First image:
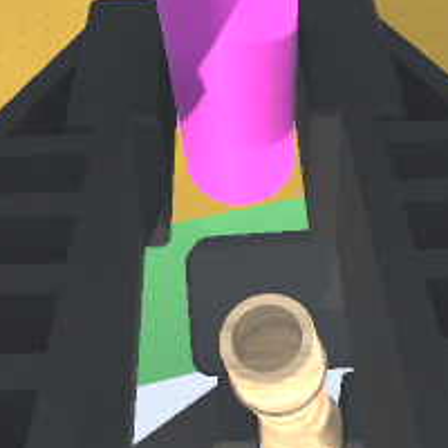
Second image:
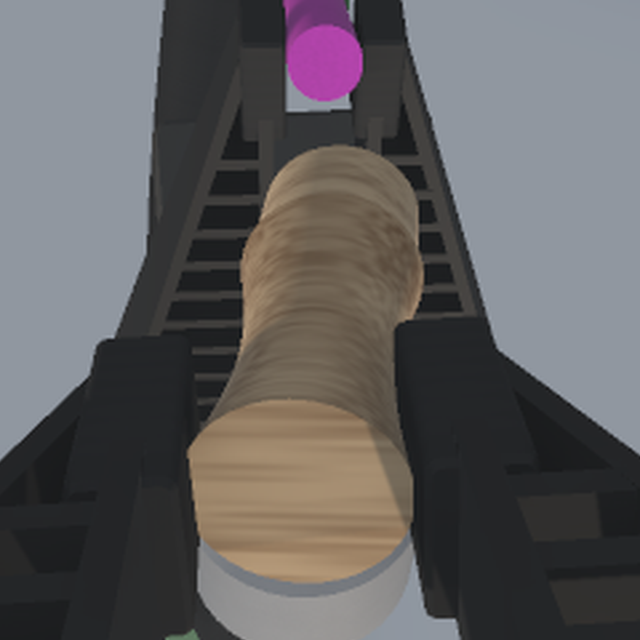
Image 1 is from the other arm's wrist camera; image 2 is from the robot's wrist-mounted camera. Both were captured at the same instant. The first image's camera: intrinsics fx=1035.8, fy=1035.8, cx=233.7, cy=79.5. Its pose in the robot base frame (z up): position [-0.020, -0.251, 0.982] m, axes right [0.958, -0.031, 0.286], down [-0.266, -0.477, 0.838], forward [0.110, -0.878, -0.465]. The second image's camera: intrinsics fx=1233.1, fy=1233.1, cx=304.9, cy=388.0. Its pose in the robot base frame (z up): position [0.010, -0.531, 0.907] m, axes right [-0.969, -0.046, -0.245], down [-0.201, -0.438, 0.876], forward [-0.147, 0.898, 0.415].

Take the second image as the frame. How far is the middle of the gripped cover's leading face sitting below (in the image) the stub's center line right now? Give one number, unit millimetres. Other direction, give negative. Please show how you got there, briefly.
Leading end at [341, 216], stub at [325, 63]
Gap along the axis ≈ 65.9 mm
Pushed straight on, it lands at [313, 60]
Its miss has a component of 3.4 px up in the image
Scale that way ≈ 6.87 px/mm
Offset = 3.4 / 6.87 = 0.5 mm
Answer: -0.5

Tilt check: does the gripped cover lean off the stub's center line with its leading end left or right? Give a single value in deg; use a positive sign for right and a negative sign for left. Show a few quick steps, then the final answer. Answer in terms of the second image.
Leading end at [341, 216]
30 mm back along its center line: [314, 388]
If it were straight, that would be at [365, 350]
The difference has a component of 50.6 px left
At about 12.7 px/mm, that's 50.6 / 12.7 = 4.0 mm
Its back end leans asin(4.0 / 30) = 8° that way, so its leading end points right
Answer: 8

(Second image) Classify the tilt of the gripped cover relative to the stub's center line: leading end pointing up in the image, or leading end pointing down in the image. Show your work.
Leading end at [341, 216]
30 mm back along its center line: [314, 388]
If it were straight, that would be at [365, 350]
The difference has a component of 40.3 px down in the image
At about 11.32 px/mm, that's 40.3 / 11.32 = 3.6 mm
Its back end leans asin(3.6 / 30) = 7° that way, so its leading end points up in the image
Answer: Up
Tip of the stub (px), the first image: [240, 155]
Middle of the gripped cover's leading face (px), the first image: [266, 337]
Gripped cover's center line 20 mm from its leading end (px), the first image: [284, 383]
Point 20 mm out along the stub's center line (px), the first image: [246, 229]
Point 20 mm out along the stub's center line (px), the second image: [333, 99]
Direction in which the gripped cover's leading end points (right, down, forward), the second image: [0.10, -0.57, 0.82]
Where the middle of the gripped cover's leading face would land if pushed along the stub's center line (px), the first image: [257, 149]
